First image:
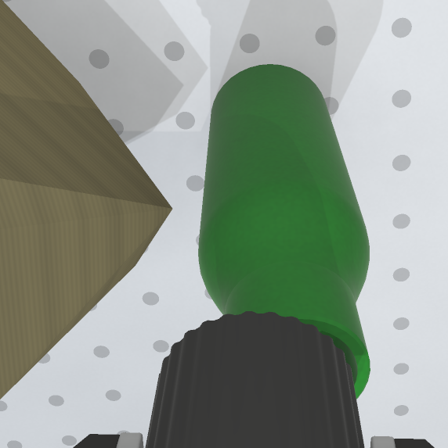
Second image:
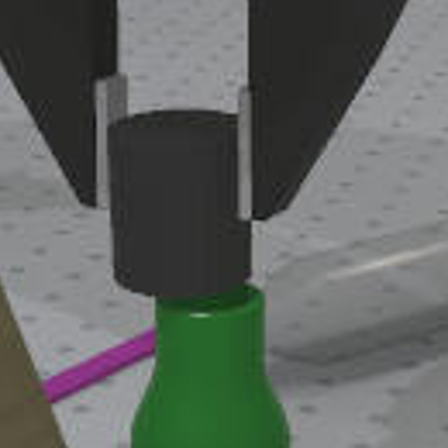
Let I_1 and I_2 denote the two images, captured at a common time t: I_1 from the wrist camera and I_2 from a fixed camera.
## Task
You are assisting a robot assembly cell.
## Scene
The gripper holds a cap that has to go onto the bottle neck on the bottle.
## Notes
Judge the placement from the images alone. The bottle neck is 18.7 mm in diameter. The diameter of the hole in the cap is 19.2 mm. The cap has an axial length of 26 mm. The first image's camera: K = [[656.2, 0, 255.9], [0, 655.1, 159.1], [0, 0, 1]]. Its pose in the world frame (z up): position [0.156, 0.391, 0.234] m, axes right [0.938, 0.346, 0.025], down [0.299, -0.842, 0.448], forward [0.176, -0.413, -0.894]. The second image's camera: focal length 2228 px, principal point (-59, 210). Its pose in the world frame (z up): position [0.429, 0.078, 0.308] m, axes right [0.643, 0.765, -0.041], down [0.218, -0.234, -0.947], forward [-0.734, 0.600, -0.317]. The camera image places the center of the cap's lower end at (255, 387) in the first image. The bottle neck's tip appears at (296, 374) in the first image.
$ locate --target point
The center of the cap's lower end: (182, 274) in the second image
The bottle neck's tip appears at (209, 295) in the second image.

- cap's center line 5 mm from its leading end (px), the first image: (255, 420)
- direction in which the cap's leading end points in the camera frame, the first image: [0.01, -0.45, 0.89]
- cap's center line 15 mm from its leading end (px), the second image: (179, 190)
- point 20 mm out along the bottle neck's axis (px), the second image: (209, 182)
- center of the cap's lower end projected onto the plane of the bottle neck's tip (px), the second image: (182, 289)
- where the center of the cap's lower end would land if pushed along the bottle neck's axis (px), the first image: (255, 371)
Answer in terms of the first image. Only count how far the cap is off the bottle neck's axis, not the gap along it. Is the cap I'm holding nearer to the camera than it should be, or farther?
It's nearer than it should be.
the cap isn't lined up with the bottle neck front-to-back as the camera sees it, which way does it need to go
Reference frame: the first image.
back, away from the camera
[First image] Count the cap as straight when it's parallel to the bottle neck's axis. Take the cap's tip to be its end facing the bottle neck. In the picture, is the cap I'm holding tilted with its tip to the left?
No
